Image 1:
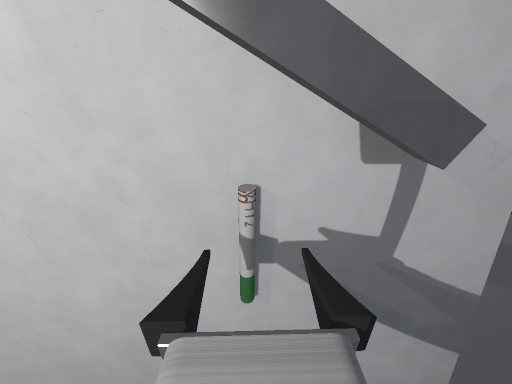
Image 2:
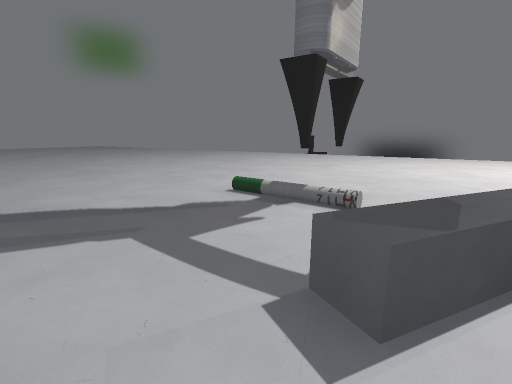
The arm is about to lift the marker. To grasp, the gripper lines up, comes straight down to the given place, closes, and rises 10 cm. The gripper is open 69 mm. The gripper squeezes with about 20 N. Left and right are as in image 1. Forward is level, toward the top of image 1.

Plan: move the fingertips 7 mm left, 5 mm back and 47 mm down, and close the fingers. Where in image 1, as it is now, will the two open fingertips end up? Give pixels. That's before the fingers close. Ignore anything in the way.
[211, 222] and [283, 221]

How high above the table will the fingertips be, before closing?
6 mm

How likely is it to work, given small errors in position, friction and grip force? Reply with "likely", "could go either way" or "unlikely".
likely

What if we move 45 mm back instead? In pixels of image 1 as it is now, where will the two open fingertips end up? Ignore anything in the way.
[214, 293] and [296, 291]

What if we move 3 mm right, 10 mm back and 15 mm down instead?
[218, 248] and [300, 246]

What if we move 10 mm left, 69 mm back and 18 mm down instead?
[210, 294] and [281, 293]

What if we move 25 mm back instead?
[213, 275] and [298, 273]
